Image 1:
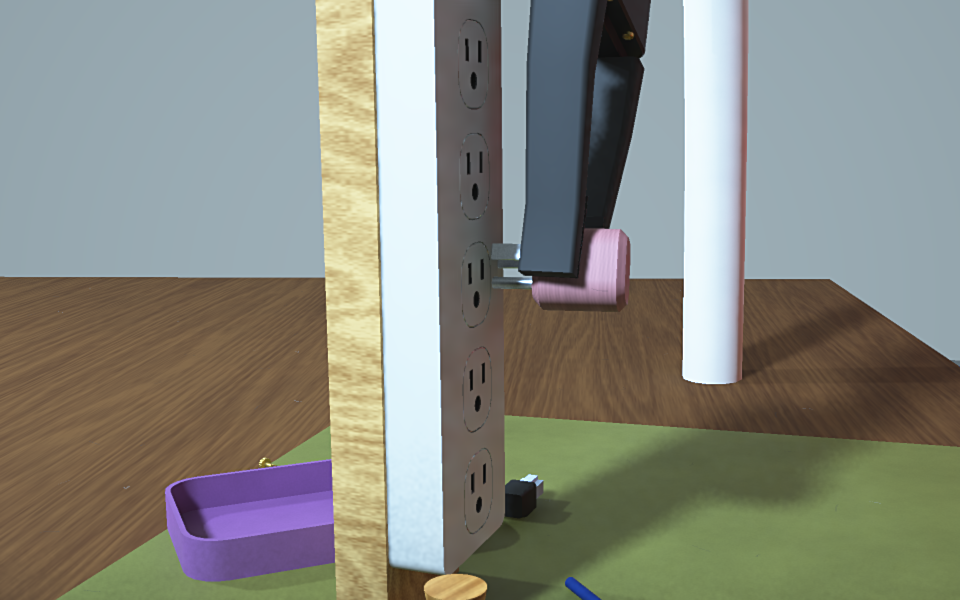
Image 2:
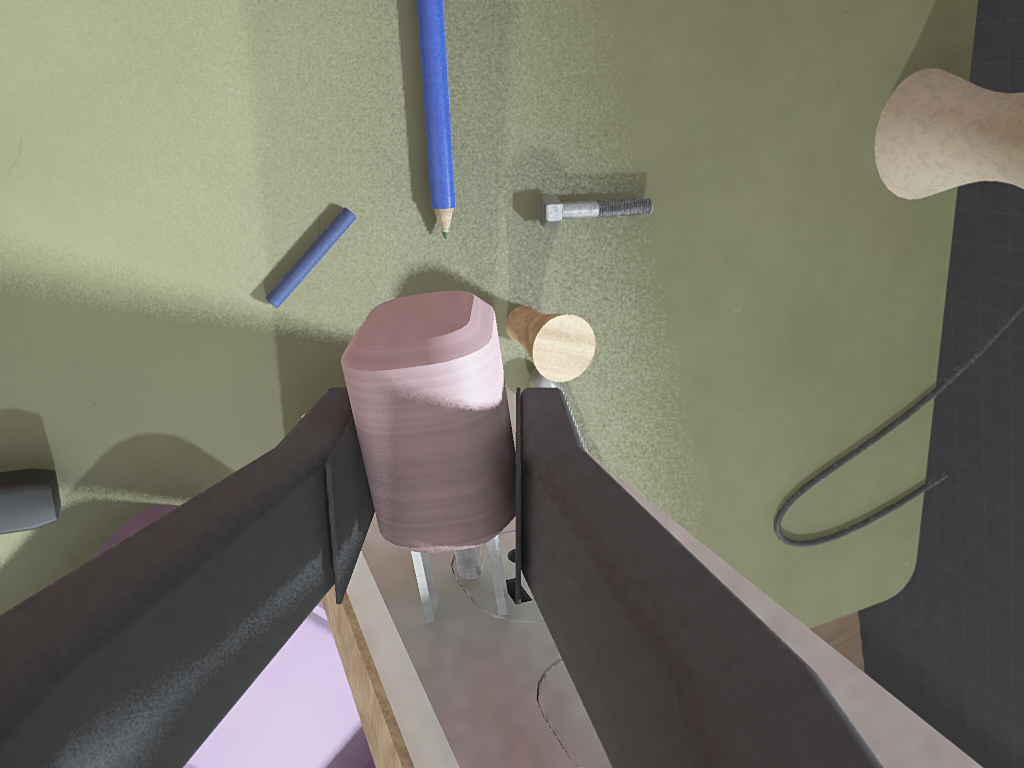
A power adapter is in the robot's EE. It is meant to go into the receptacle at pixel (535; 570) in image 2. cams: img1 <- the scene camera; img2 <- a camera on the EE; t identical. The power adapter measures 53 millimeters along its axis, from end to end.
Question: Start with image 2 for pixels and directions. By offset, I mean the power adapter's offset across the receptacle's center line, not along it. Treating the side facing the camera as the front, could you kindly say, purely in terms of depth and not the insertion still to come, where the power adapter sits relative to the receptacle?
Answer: In front of it
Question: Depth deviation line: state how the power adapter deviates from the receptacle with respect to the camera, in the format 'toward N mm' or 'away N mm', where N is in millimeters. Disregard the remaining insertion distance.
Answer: toward 9.7 mm
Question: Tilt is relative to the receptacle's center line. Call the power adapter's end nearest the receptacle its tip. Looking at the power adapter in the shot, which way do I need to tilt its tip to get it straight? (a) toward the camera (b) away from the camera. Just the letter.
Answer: a
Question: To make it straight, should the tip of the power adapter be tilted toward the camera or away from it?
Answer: The tip should be tilted 3° toward the camera.
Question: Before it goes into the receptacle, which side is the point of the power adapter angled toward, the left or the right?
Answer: It's angled toward the right.
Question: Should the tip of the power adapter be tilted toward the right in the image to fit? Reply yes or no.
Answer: no
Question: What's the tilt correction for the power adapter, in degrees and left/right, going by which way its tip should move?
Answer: 8° left
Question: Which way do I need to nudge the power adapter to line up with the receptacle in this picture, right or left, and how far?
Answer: Right, 12.5 mm
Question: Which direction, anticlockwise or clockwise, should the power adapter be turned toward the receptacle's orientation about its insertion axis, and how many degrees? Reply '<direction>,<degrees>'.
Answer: anticlockwise,23
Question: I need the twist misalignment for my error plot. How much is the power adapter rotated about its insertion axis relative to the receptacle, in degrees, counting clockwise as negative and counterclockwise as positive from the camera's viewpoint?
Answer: -23°
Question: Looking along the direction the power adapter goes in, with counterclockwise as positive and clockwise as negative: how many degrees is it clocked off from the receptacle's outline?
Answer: -23°
